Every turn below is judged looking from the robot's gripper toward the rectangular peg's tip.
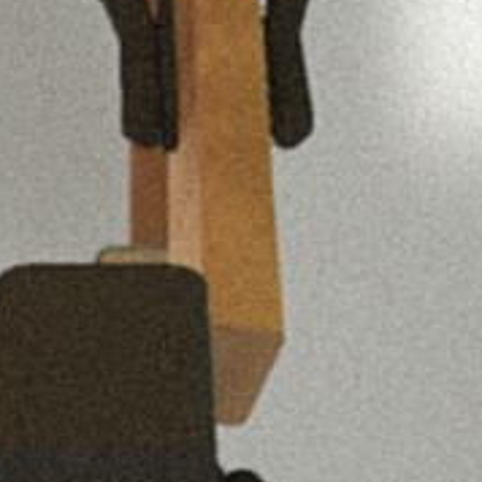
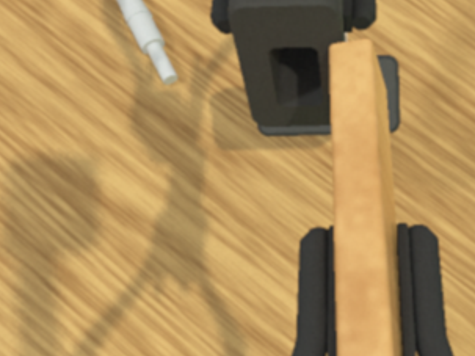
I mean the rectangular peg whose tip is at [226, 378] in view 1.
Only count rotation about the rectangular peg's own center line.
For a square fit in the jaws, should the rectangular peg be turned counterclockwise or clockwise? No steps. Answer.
clockwise
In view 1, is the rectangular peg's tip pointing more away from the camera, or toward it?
toward
